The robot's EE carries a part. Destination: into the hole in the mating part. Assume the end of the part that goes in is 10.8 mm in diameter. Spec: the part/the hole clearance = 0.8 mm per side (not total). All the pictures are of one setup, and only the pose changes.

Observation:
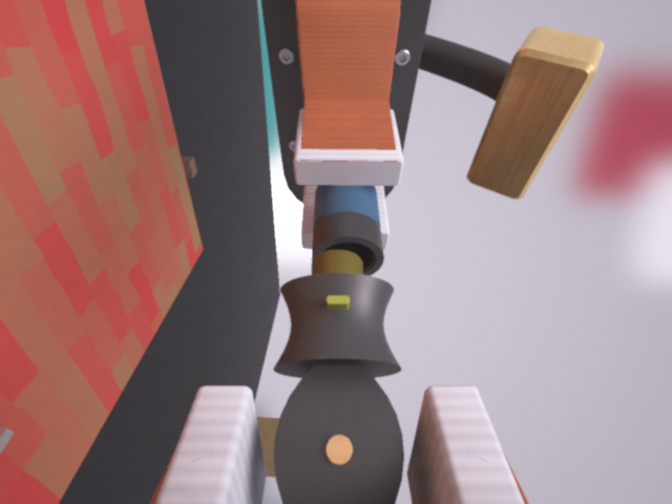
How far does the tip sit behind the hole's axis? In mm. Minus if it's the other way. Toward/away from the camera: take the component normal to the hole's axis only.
-7
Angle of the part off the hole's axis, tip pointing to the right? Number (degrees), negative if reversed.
0
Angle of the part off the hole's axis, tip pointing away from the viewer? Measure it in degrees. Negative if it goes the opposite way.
-7
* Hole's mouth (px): (347, 260)
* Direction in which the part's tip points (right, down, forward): [0.00, -0.85, 0.53]

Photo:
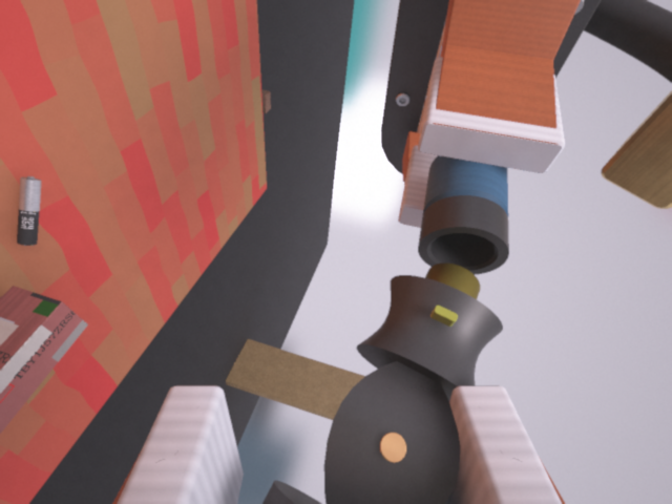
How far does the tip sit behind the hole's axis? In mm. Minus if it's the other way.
+4
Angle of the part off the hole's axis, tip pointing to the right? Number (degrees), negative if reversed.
+14
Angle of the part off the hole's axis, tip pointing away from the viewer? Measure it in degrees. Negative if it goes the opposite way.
+4
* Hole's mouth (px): (461, 253)
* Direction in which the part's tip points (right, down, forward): [0.47, -0.75, 0.46]

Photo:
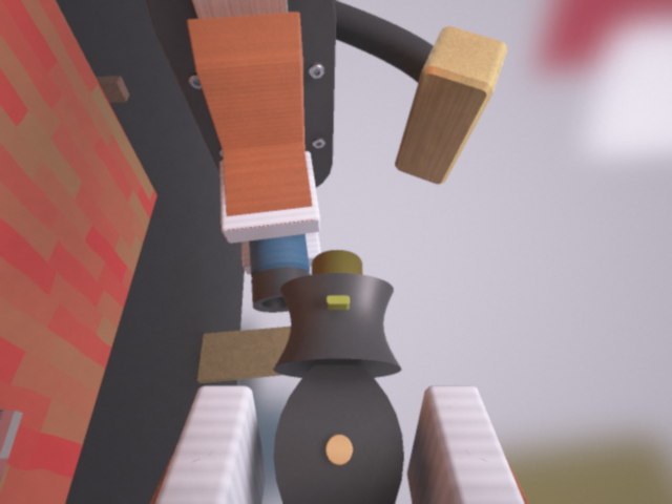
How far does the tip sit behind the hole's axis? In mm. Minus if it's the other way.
-29
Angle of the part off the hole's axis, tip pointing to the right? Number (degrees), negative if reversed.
+9
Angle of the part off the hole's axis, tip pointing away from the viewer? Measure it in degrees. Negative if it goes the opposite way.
+8
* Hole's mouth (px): (283, 303)
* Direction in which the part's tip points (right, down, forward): [0.00, -0.85, 0.53]

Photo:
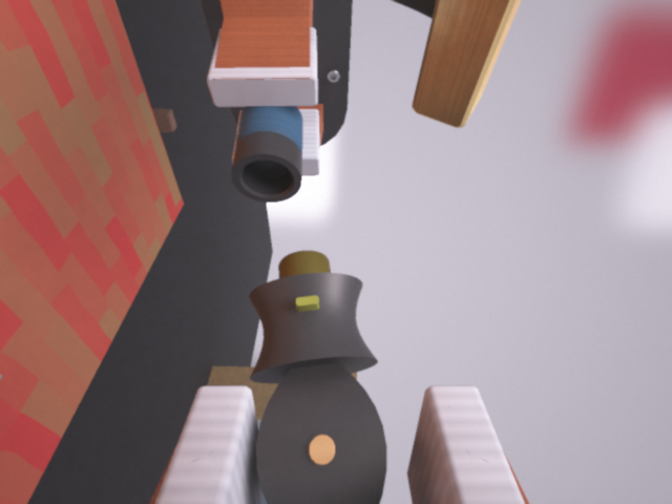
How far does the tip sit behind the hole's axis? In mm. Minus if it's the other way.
-2
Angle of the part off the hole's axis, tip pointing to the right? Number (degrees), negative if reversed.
-6
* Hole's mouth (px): (267, 180)
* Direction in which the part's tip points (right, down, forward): [-0.13, -0.85, 0.52]

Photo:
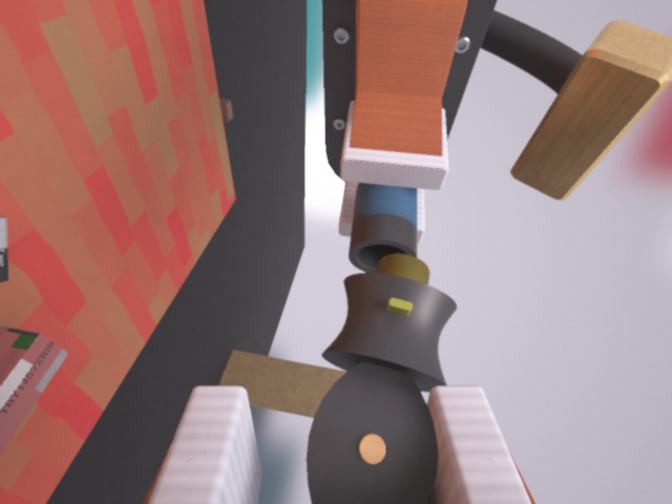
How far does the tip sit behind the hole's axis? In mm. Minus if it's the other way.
-12
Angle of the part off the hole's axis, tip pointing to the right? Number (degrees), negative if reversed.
+9
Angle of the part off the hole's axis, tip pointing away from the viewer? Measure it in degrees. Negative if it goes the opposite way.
+1
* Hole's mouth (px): (382, 259)
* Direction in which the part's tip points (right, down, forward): [0.27, -0.82, 0.51]
